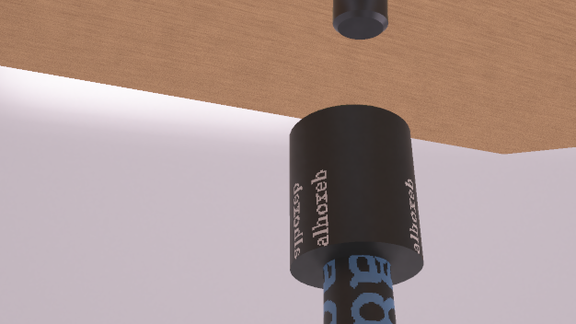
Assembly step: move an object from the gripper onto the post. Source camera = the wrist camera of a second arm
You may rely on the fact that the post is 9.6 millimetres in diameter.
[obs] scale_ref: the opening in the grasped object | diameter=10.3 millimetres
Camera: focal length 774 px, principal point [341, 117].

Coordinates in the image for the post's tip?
[360, 28]

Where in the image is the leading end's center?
[349, 136]

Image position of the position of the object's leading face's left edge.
[289, 139]

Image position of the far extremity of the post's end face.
[360, 39]

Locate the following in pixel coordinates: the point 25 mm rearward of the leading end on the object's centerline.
[357, 285]

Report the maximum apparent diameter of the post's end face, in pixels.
45 px

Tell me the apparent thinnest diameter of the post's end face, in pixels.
23 px

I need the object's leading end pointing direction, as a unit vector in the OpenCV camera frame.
[-0.04, -0.85, 0.53]

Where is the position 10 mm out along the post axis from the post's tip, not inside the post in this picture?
[361, 81]

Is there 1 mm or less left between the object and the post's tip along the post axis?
no

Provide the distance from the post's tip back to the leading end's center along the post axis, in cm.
2.0 cm

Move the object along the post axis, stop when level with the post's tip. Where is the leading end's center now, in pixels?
[349, 27]

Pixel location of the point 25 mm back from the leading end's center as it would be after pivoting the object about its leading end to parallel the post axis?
[350, 292]

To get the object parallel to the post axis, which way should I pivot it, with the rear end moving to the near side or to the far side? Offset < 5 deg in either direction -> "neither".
far side

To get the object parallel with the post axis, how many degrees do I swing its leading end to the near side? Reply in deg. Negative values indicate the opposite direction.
+9

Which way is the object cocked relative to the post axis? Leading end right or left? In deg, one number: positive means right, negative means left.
-3

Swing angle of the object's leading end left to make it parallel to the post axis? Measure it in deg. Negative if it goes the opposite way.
-3

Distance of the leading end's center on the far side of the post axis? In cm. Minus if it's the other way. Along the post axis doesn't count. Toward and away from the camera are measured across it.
0.0

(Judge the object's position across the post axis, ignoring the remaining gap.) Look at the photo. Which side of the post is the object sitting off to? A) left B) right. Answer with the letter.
A

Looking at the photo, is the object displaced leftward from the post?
Yes
